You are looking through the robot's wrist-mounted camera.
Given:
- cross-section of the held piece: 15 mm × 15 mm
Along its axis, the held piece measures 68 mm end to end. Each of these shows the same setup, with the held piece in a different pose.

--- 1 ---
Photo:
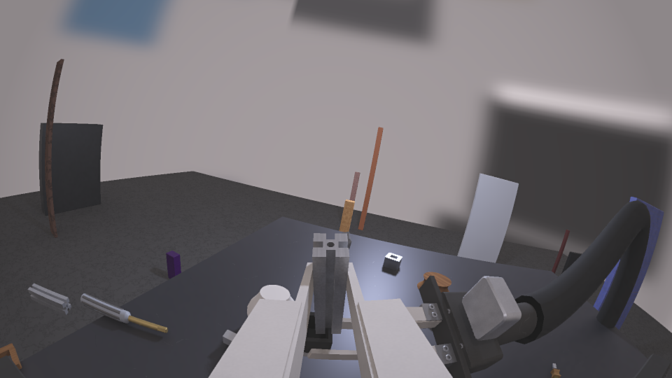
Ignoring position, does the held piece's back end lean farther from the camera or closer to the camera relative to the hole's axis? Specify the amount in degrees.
farther, 2°
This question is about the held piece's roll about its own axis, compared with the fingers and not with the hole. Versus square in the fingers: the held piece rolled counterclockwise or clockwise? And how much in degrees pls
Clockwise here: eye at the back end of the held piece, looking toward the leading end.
counterclockwise, 1°
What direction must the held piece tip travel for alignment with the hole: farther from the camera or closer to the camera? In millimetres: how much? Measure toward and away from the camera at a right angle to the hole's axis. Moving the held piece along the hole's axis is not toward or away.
closer, 3 mm
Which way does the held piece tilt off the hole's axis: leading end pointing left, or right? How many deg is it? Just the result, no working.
right, 5°
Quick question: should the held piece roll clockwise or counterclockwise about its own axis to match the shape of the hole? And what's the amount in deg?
clockwise, 1°
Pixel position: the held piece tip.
(328, 323)
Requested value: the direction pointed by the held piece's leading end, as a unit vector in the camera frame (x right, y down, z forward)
[-0.03, 0.87, 0.49]

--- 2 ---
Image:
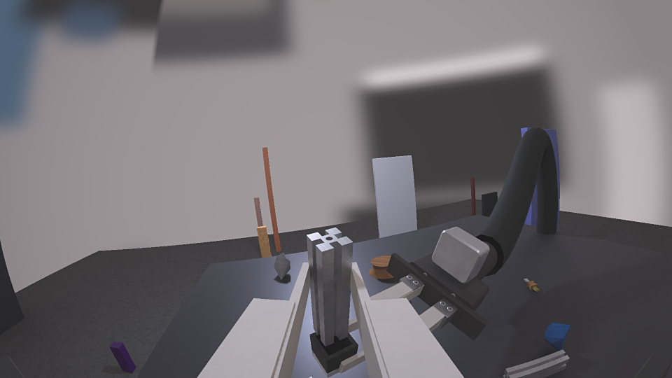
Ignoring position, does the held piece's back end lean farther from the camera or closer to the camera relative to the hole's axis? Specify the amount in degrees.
farther, 6°
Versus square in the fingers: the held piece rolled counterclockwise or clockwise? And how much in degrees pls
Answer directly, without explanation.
counterclockwise, 28°
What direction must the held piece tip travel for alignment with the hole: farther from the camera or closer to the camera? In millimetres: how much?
closer, 3 mm
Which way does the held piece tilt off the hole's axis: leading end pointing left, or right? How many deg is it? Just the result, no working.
0°
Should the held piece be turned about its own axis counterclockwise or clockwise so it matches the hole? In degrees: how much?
counterclockwise, 1°
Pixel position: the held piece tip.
(330, 333)
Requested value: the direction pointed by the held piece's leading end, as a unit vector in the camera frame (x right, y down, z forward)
[0.00, 0.94, 0.34]

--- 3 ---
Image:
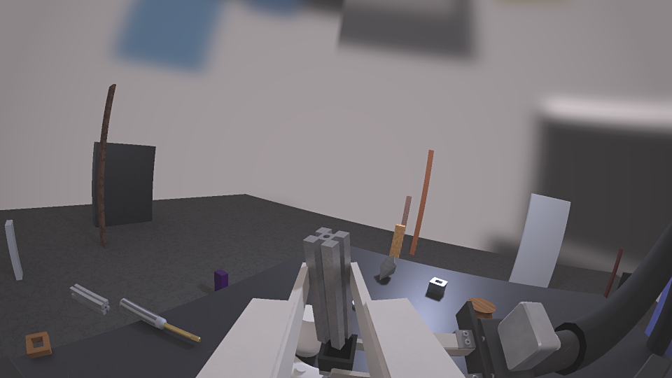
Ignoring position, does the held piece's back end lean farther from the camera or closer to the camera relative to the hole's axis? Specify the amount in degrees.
farther, 11°
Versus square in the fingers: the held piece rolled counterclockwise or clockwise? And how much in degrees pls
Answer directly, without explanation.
clockwise, 32°
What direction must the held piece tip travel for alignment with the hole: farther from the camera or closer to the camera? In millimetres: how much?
closer, 1 mm
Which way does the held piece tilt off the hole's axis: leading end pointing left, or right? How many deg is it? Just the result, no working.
right, 4°
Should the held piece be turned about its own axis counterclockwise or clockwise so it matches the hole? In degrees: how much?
counterclockwise, 21°
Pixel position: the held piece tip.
(335, 336)
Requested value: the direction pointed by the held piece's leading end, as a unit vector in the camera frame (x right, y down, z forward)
[0.06, 0.96, 0.27]
